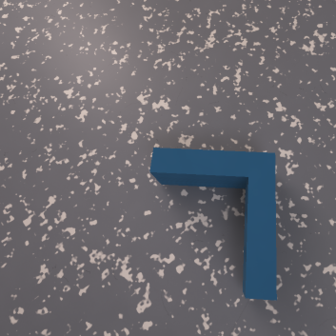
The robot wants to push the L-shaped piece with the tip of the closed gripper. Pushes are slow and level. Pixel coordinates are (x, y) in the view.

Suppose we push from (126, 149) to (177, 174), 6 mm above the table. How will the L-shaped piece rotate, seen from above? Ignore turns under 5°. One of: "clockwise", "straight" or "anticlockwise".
straight
